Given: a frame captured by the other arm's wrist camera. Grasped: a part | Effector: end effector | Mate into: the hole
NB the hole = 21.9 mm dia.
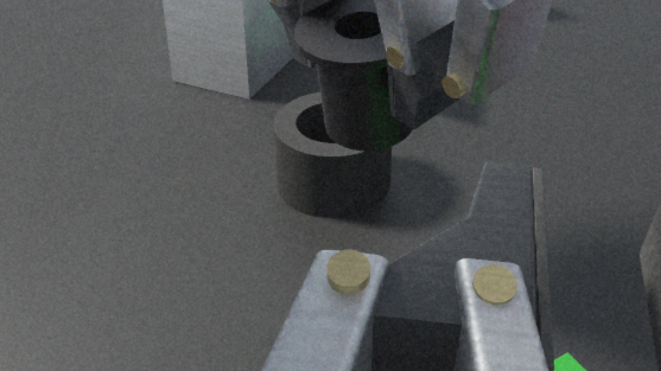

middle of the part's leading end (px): (370, 121)
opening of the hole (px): (333, 121)
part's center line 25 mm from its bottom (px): (361, 32)
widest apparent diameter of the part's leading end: 90 px
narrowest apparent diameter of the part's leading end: 56 px
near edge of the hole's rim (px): (332, 143)
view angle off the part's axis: 52 degrees
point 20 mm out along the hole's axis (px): (332, 61)
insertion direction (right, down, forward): [-0.03, 0.87, 0.50]
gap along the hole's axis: 23.9 mm
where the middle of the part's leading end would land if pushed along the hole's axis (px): (369, 200)
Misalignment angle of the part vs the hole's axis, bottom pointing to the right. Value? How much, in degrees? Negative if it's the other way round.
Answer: 6
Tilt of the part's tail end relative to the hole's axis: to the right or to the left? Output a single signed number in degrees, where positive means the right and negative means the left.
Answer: -6
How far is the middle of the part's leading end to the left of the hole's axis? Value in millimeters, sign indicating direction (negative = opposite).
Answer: -9.7
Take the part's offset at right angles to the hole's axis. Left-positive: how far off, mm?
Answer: -9.7 mm
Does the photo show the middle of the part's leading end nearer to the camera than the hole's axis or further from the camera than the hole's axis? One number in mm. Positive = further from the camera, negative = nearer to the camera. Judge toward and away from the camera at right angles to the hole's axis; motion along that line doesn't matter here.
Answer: -36.2
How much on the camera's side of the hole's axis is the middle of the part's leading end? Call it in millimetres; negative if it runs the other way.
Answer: 36.2
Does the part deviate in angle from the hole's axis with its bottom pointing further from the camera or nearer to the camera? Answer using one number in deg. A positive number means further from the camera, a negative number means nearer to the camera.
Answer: 5
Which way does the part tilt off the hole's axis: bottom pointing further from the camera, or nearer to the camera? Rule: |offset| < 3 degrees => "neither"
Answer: further
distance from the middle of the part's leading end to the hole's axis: 37.5 mm
